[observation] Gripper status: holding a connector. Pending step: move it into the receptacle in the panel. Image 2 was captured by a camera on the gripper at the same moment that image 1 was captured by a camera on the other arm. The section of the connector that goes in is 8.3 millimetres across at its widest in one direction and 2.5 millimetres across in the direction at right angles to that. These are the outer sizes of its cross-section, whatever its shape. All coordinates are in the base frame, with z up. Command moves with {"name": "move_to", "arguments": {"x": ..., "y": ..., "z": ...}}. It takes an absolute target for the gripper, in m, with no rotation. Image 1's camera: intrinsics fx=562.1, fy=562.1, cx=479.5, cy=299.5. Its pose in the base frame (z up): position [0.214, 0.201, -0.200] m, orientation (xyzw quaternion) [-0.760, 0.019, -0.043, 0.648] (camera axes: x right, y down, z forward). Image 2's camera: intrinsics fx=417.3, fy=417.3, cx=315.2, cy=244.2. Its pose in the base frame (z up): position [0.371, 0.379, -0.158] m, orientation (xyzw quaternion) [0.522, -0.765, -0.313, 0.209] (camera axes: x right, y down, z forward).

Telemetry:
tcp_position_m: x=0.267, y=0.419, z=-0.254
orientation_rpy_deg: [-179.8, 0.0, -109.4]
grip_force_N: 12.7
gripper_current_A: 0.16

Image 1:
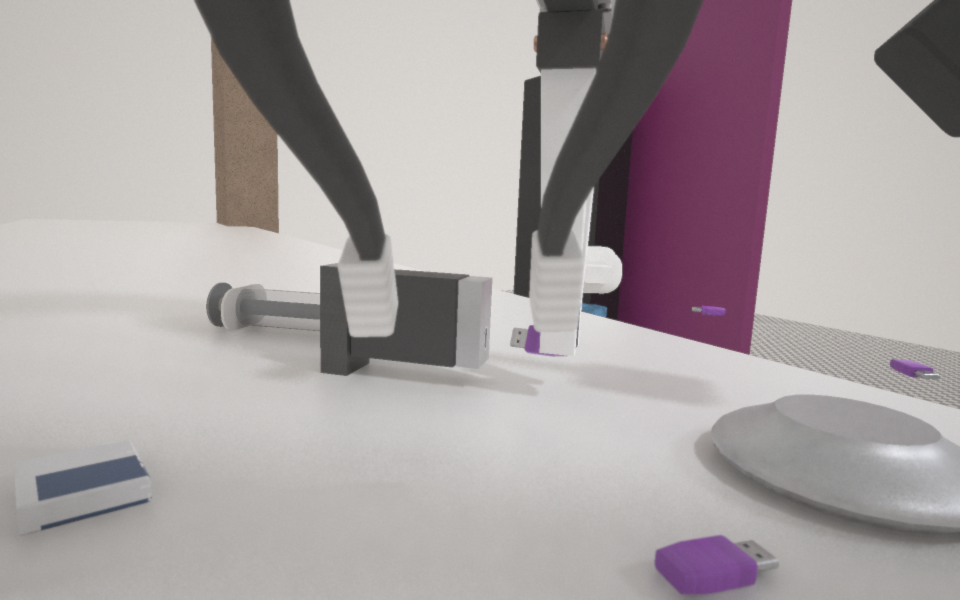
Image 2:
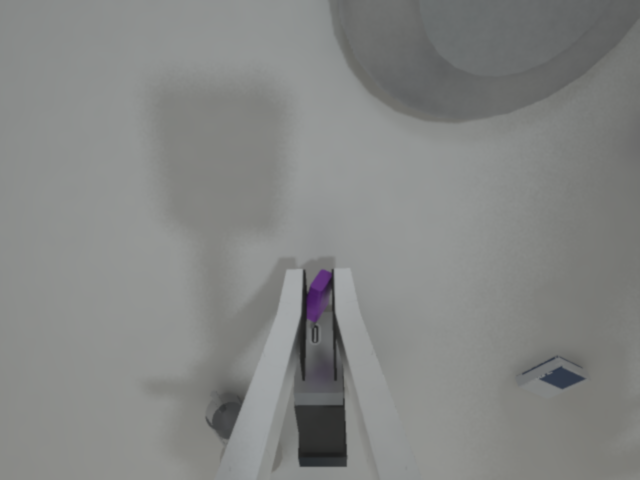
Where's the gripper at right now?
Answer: x=0.267, y=0.419, z=-0.254

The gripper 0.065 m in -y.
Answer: {"name": "move_to", "arguments": {"x": 0.267, "y": 0.354, "z": -0.254}}
